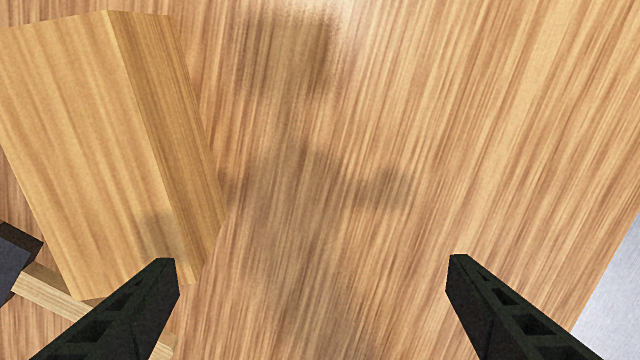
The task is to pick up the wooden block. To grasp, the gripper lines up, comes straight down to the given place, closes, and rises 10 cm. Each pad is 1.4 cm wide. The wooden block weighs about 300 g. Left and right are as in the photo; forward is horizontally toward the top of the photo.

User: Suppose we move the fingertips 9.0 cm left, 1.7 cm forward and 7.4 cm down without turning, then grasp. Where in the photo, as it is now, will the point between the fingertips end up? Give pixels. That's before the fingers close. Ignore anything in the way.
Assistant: (121, 156)

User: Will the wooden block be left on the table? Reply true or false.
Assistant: false

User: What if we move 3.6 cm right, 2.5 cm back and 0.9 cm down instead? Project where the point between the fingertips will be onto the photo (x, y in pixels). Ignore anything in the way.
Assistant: (414, 319)

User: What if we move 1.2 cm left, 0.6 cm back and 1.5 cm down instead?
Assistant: (279, 265)

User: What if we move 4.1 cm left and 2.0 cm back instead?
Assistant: (188, 327)

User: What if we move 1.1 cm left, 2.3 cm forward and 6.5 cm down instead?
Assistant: (286, 147)
